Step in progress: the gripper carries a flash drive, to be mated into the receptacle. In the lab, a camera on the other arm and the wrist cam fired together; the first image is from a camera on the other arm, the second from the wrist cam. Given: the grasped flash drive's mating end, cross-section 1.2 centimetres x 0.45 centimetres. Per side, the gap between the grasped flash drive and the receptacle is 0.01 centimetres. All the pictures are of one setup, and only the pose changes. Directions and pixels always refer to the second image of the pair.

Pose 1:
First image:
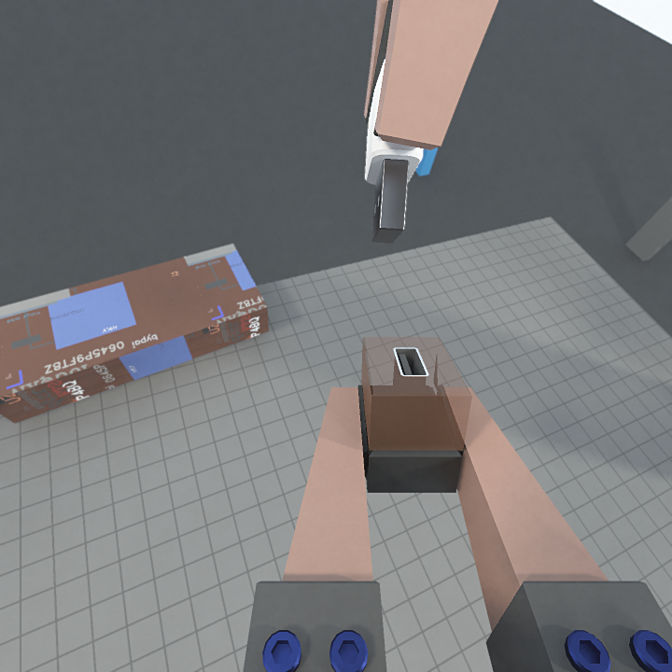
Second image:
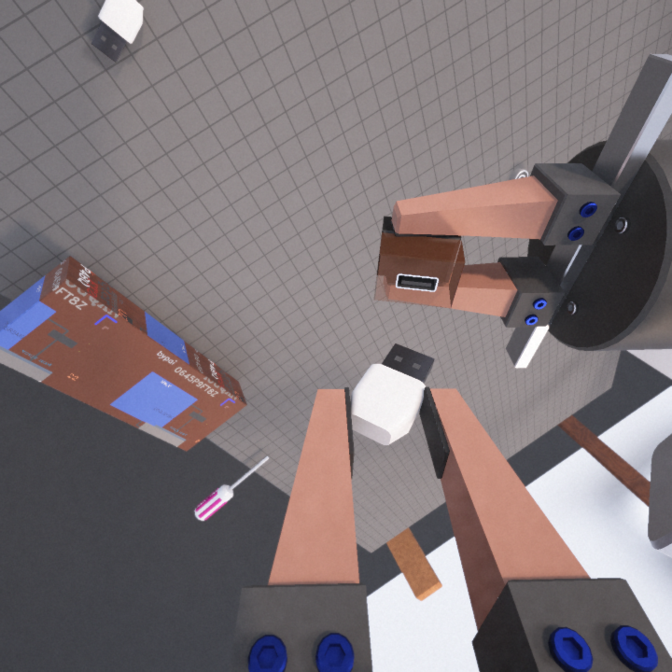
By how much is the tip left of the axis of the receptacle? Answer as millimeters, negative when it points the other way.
1.0

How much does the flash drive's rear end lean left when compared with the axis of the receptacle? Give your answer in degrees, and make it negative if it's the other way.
20

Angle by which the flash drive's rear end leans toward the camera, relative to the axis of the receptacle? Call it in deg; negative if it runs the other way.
7

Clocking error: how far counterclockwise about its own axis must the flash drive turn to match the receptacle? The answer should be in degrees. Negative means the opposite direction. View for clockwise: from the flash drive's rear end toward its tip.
0

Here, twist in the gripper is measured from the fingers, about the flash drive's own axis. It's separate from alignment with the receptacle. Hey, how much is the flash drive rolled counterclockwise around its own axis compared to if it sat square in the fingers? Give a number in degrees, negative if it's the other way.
-2

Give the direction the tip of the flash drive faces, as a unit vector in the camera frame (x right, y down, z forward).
[0.49, -0.56, 0.66]

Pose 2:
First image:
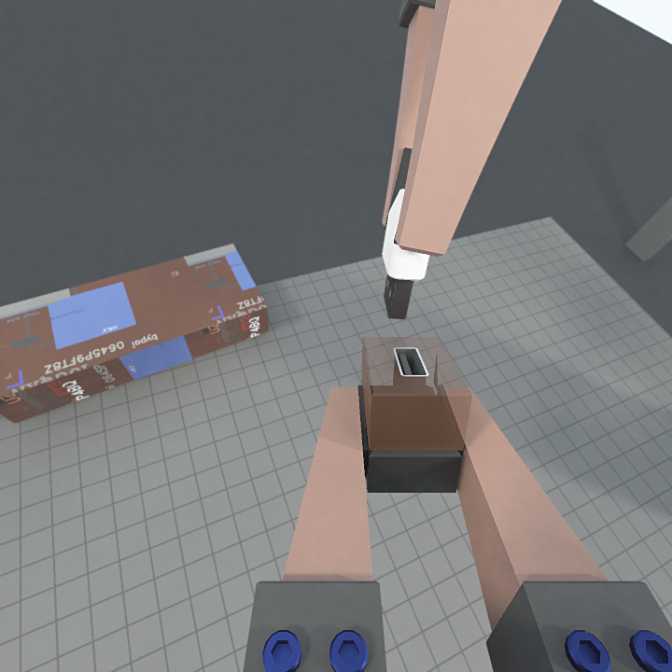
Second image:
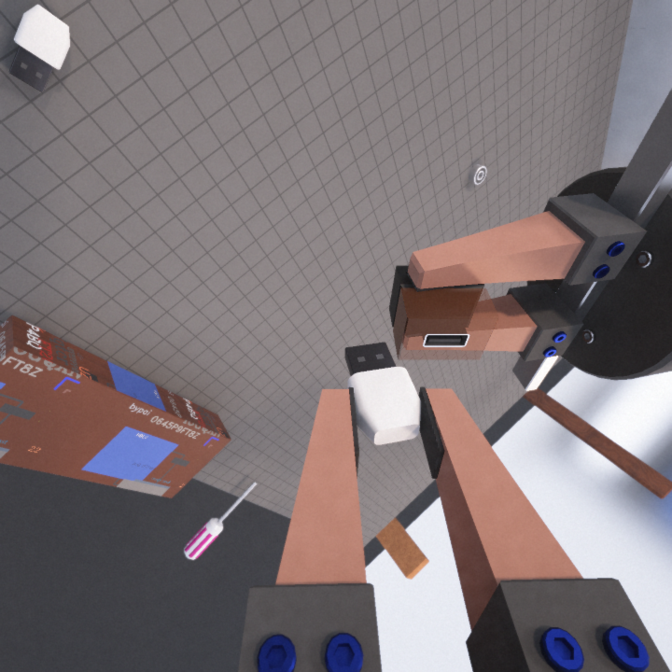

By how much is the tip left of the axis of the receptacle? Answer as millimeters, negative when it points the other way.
23.5

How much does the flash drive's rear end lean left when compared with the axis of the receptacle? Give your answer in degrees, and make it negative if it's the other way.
-11

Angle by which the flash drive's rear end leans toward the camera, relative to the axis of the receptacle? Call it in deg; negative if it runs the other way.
2

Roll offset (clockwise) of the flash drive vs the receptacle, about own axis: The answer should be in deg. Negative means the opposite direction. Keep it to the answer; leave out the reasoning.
-1

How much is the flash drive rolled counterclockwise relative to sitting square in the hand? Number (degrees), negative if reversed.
1

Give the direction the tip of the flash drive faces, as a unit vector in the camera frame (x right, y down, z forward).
[-0.20, -0.65, 0.73]
